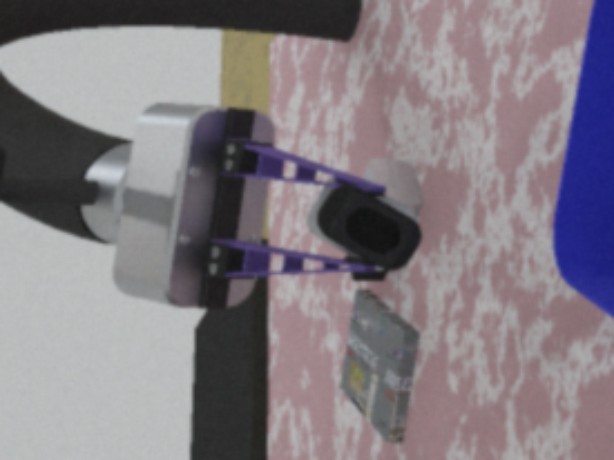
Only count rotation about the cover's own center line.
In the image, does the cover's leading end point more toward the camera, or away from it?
toward
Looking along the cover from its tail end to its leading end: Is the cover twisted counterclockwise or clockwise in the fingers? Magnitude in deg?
counterclockwise, 26°
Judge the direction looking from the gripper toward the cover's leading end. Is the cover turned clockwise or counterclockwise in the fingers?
counterclockwise
